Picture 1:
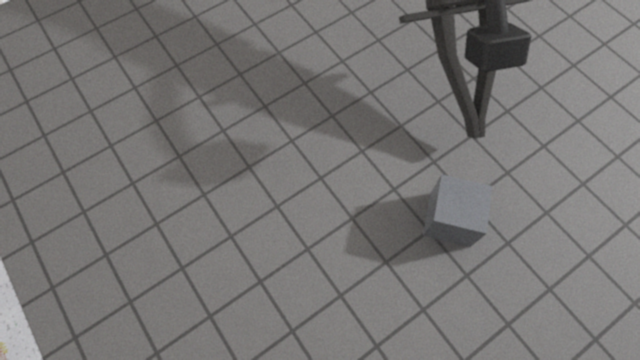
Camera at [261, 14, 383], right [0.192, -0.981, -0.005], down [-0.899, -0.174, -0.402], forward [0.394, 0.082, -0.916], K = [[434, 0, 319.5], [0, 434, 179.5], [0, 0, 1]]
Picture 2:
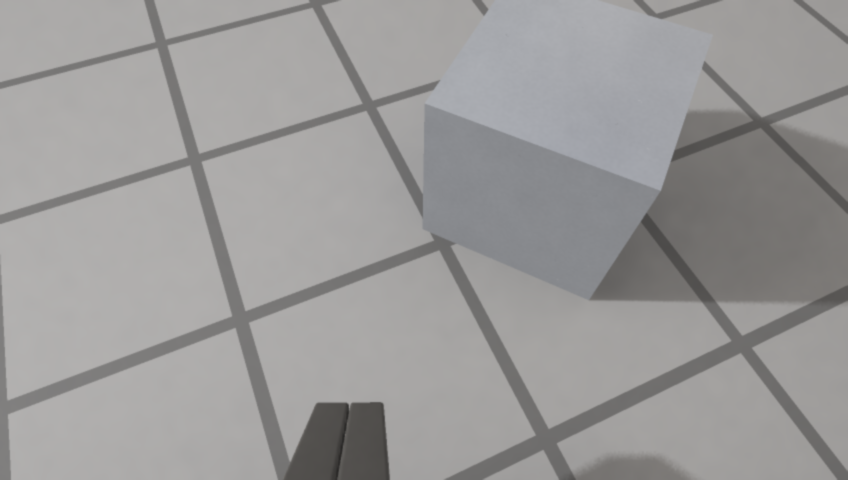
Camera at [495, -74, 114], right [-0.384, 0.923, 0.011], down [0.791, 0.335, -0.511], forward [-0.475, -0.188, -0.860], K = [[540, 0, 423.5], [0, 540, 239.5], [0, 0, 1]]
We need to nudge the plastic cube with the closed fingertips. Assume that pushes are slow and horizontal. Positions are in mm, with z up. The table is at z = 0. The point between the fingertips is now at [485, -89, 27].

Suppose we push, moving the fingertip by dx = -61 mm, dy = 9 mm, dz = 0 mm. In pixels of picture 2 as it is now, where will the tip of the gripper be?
[523, 174]

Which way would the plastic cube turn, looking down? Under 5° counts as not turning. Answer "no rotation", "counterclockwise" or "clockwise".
no rotation
